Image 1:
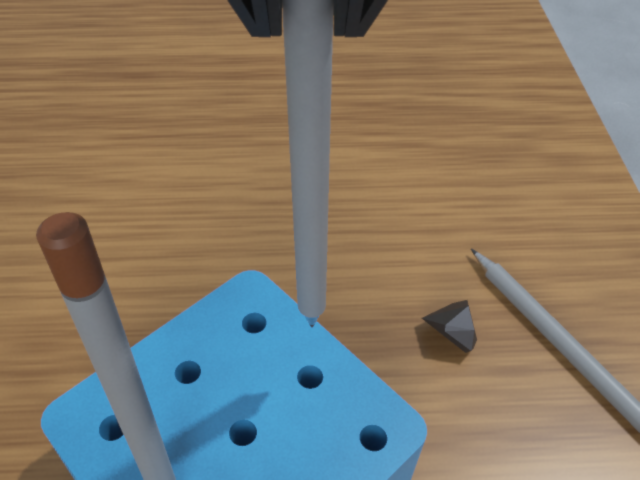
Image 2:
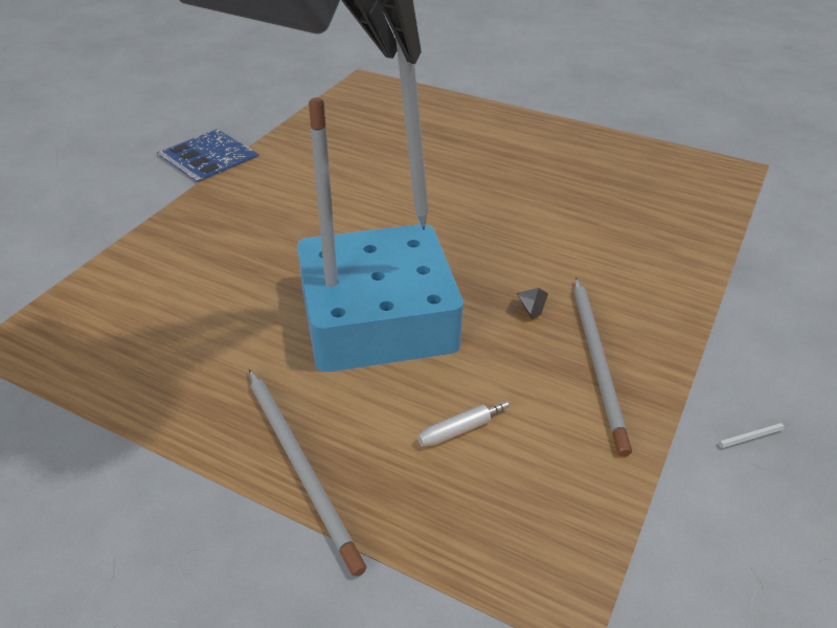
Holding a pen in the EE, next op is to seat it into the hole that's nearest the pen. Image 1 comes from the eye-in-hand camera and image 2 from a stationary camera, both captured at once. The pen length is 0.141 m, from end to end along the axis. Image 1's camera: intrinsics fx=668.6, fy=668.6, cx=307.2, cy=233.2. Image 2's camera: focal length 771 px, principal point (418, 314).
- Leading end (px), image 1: (312, 326)
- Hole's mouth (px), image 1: (310, 376)
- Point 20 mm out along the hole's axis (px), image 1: (311, 342)
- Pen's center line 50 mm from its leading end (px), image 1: (310, 225)
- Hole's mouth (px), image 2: (423, 270)
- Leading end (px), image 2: (423, 230)
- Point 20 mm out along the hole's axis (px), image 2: (423, 242)
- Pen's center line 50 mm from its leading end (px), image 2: (416, 155)
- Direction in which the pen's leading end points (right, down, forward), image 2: [0.08, 0.68, 0.73]
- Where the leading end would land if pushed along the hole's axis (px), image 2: (423, 270)
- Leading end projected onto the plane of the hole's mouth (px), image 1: (309, 376)
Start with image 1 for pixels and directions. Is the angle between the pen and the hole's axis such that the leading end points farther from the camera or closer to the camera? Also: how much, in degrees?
Farther, 8°
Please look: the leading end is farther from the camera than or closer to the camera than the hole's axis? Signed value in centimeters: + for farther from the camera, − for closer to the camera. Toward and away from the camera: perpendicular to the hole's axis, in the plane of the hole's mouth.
0.00
